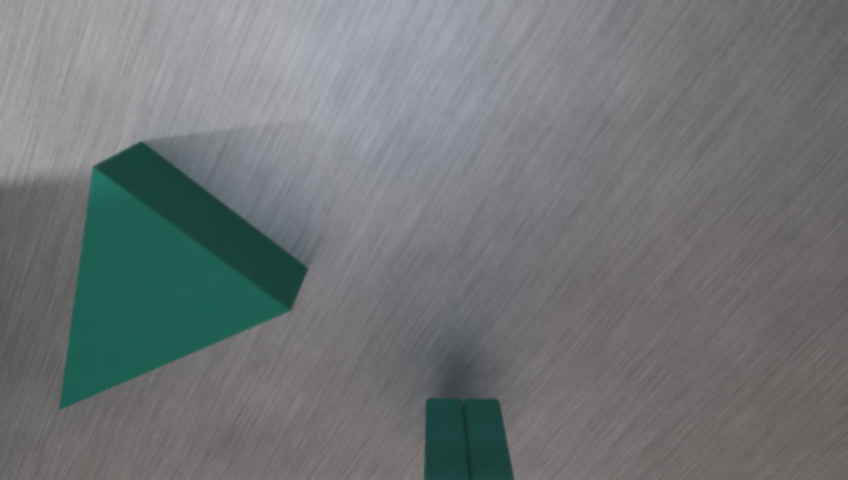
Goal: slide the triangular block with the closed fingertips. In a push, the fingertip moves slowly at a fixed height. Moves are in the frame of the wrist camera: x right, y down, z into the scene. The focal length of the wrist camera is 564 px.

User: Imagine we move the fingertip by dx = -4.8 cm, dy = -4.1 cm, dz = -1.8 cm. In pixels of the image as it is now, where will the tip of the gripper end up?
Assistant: (213, 255)

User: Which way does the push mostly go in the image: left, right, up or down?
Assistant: left

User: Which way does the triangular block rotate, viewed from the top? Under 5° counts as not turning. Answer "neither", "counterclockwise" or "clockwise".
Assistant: counterclockwise
